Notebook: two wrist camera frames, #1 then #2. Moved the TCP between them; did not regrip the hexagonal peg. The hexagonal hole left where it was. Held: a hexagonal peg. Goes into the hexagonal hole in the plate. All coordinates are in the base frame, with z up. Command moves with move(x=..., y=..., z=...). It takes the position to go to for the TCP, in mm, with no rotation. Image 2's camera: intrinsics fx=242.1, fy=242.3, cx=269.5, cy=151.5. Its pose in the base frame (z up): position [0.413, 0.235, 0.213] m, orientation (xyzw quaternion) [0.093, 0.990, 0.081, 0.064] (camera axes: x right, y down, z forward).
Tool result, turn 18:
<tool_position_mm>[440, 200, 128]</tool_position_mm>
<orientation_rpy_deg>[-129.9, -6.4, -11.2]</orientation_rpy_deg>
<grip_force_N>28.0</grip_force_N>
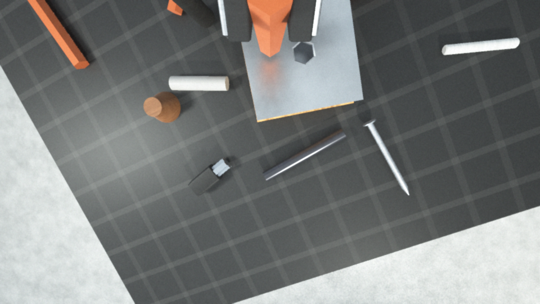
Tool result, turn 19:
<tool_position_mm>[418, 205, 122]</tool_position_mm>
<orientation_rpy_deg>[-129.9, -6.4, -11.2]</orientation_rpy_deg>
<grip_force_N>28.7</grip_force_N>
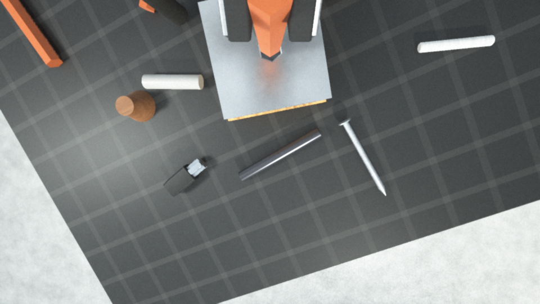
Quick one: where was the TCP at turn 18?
[440, 200, 128]
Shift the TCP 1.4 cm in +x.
move(x=432, y=205, z=122)
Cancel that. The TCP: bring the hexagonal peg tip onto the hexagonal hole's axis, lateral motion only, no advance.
move(x=418, y=205, z=122)
